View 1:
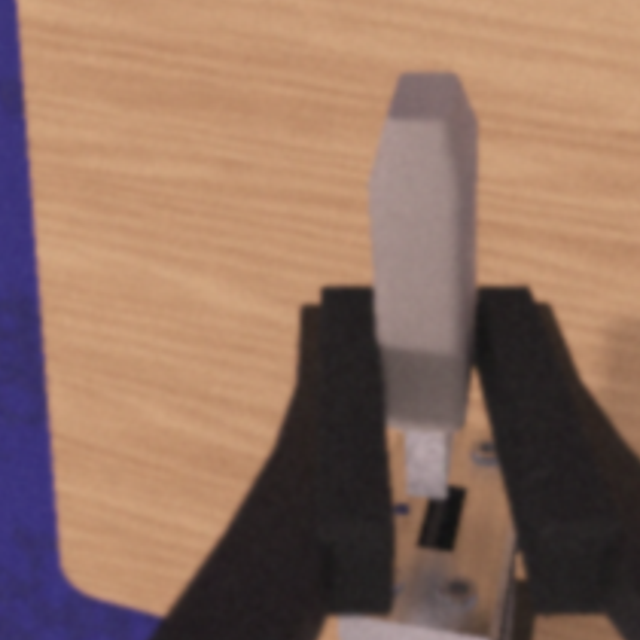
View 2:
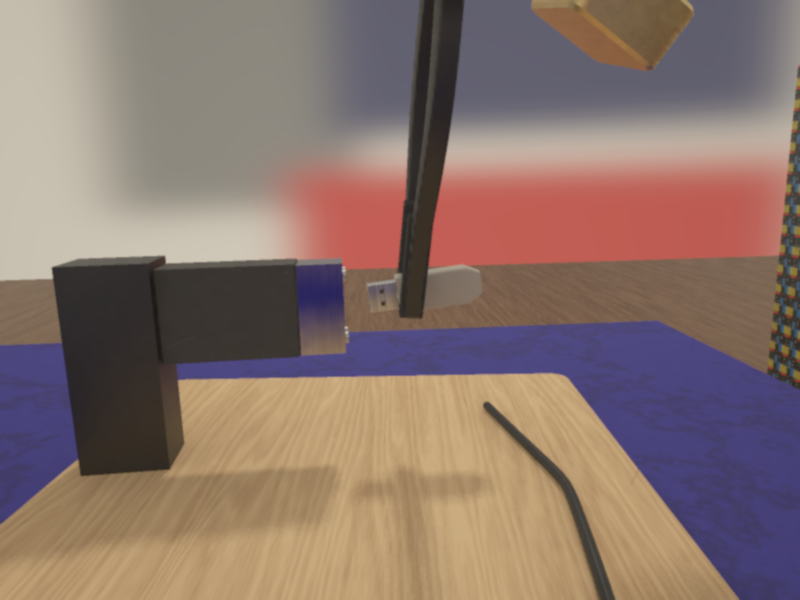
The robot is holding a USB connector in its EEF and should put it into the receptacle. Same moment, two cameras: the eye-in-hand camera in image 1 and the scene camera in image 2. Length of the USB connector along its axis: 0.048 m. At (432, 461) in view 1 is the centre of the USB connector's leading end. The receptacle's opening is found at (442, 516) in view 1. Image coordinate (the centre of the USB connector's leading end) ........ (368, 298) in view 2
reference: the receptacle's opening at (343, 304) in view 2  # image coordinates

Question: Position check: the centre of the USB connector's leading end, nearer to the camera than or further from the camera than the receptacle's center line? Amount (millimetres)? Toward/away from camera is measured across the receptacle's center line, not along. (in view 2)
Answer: Further, 0.7 mm
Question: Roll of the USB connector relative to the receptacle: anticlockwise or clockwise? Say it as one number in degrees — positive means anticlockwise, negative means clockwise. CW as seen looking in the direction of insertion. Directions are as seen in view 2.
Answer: 3
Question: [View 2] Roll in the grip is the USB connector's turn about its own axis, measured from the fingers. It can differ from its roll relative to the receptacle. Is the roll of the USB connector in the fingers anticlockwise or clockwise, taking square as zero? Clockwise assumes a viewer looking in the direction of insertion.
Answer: Clockwise
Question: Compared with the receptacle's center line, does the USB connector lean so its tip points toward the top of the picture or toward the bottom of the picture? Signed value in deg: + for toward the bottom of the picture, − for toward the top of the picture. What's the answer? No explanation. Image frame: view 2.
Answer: 6
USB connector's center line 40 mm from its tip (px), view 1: (425, 170)
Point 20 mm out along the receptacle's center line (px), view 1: (446, 388)
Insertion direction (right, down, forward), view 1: [0.03, 0.84, 0.54]
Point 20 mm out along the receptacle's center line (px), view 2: (391, 302)
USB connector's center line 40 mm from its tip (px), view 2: (461, 284)
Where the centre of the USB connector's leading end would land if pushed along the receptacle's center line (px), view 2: (343, 299)
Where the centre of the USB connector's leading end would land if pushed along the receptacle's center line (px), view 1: (430, 525)
